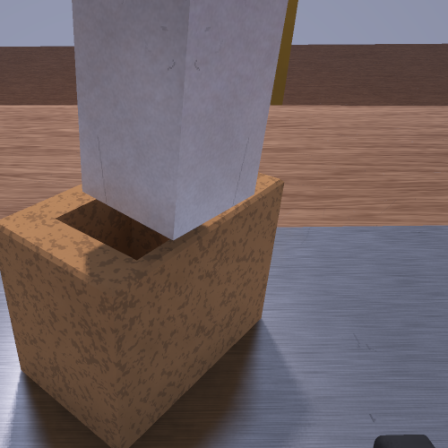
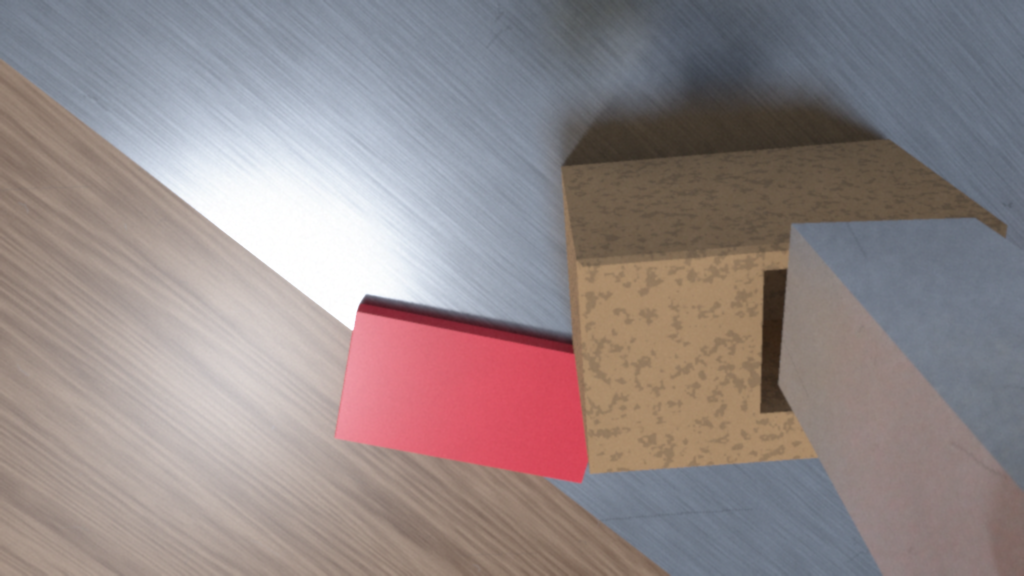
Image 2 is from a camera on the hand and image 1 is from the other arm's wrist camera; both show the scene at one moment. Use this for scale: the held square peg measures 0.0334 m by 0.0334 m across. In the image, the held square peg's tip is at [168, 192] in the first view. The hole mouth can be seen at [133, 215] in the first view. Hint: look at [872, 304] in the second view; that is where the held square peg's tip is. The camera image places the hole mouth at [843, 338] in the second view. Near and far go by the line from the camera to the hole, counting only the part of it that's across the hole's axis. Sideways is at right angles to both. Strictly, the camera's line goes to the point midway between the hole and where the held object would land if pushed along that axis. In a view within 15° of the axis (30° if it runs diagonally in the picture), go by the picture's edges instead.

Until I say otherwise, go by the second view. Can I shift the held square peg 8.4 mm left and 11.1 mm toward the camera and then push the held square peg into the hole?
No. That move goes the wrong way. Turn the held square peg 3° counterclockwise, as seen from its rear end. Move the held square peg 8.4 mm left and 11.1 mm away from the camera. Then guide it straight in.
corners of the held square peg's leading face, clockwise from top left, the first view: [82, 191], [164, 157], [254, 194], [173, 240]
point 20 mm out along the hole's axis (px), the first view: [132, 154]
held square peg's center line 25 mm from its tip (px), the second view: [926, 364]
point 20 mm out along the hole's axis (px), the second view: [878, 387]
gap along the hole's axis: 12.6 mm
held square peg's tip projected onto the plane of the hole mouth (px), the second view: [850, 277]
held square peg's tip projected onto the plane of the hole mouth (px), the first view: [167, 232]

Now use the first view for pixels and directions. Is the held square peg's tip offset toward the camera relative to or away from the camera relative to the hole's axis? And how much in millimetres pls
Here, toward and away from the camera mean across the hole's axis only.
9.6 mm toward

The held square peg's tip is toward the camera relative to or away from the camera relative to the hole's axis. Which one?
toward
